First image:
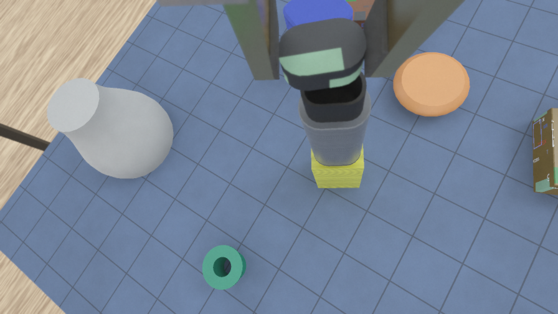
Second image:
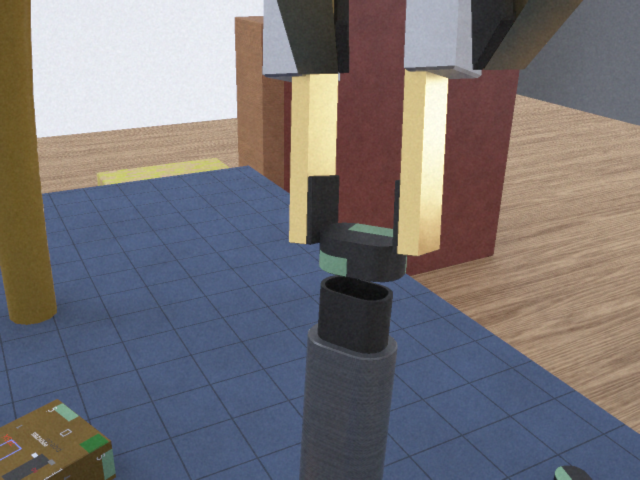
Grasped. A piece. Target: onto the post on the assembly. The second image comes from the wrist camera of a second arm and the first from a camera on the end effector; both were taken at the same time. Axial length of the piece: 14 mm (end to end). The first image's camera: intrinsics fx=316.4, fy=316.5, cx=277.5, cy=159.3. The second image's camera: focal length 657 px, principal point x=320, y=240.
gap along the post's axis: 11.2 mm
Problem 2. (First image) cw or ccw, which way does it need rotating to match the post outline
cw
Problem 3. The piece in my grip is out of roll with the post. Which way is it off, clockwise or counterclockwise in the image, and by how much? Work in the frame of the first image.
Counterclockwise, by 6°.
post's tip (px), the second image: x=356, y=288
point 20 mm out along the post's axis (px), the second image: x=360, y=240
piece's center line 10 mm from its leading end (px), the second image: x=363, y=243
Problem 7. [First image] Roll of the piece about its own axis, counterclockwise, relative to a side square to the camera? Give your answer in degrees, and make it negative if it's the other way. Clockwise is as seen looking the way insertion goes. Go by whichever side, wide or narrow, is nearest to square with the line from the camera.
5
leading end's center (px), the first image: x=321, y=64
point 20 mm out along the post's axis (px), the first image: x=331, y=64
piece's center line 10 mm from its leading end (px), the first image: x=321, y=51
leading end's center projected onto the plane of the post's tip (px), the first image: x=323, y=76
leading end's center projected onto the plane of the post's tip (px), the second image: x=359, y=295
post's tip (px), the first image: x=332, y=86
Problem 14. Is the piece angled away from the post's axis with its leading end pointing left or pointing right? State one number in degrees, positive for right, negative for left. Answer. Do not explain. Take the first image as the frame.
-2
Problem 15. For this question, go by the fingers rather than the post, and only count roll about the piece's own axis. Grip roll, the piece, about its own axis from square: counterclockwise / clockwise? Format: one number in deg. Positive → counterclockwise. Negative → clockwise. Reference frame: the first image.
5
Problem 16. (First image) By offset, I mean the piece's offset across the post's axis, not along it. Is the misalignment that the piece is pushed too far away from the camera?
Yes
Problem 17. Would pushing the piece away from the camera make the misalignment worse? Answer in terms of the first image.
Yes
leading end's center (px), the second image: x=362, y=268
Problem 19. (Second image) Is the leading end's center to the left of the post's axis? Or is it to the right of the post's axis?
right
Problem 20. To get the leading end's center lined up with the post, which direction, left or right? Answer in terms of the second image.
left
